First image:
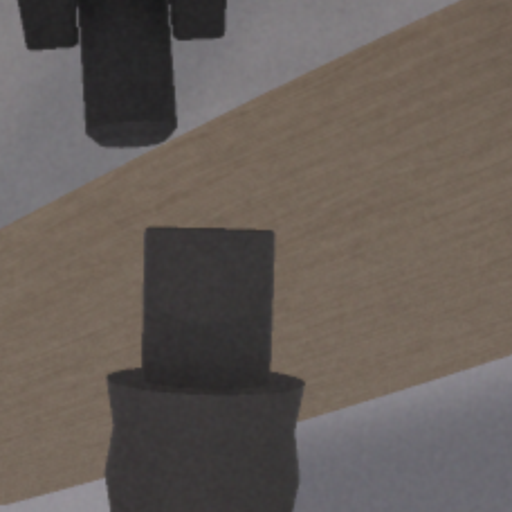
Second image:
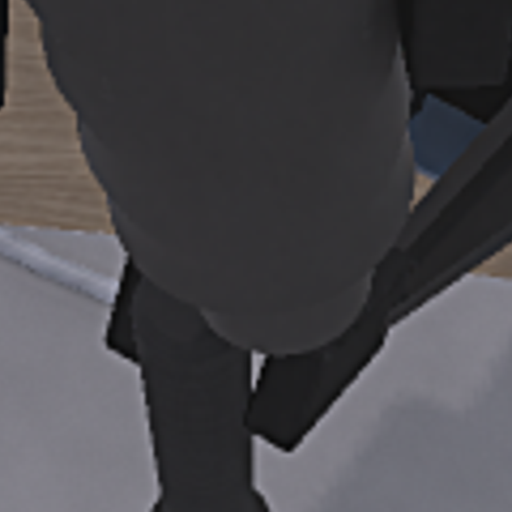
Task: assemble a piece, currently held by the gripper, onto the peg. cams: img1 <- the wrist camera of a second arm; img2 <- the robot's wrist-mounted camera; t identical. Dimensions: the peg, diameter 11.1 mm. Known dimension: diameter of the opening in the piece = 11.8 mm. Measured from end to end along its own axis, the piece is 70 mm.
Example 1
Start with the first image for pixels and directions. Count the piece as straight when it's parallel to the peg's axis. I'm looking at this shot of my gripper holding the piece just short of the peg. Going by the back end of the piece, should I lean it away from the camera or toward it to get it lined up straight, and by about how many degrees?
Toward the camera, 3.4°

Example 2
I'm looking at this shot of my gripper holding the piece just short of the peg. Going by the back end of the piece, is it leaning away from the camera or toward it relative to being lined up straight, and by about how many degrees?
Away from the camera, 3.4°

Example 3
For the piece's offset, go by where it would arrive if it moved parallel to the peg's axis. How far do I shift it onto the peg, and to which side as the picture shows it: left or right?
8 mm to the left

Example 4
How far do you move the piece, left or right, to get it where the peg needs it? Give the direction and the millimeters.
8 mm left

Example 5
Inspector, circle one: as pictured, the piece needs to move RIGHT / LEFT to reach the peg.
Left

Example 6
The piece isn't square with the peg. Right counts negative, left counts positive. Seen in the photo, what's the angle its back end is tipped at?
5.1°

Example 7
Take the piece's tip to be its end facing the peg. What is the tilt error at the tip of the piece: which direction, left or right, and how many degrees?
Right, 5.1°

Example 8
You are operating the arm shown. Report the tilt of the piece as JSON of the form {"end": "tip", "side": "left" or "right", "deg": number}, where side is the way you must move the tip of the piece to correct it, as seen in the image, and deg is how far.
{"end": "tip", "side": "left", "deg": 5.1}

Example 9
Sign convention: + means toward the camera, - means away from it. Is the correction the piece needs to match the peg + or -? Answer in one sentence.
The correction is -.

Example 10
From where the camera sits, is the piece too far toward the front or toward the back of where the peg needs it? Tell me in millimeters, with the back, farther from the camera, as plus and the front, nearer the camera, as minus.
-2 mm
